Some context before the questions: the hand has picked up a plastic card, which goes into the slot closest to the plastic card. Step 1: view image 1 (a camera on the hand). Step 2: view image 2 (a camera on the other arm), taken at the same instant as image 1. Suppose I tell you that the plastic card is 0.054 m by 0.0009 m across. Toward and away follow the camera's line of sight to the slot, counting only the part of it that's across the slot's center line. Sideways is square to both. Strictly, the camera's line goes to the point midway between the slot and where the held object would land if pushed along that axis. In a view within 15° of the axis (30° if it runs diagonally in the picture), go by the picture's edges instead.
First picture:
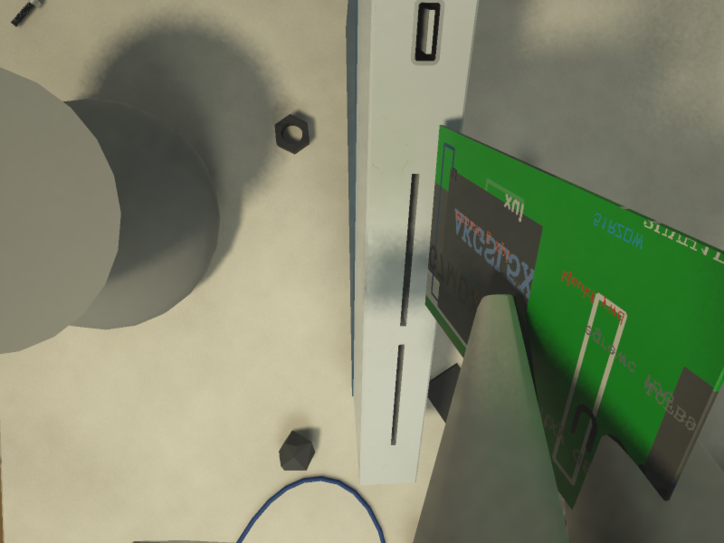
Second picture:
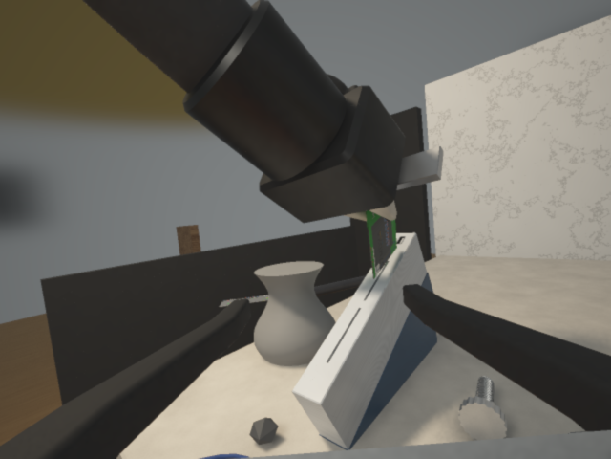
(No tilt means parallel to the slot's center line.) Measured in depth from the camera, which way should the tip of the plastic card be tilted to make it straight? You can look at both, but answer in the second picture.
Toward the camera
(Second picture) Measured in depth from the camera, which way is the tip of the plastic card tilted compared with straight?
Away from the camera
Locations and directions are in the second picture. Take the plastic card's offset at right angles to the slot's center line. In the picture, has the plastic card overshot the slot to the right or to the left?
It has overshot to the right.
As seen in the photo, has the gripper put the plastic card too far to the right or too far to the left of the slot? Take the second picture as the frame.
It has put it too far to the right.
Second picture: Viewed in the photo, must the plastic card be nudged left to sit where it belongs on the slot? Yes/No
Yes
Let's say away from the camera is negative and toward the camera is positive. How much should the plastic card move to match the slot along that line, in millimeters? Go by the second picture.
+10.6 mm
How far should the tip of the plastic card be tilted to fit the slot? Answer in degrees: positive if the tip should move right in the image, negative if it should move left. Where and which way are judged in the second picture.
+11°
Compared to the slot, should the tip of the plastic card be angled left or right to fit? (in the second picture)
Right.
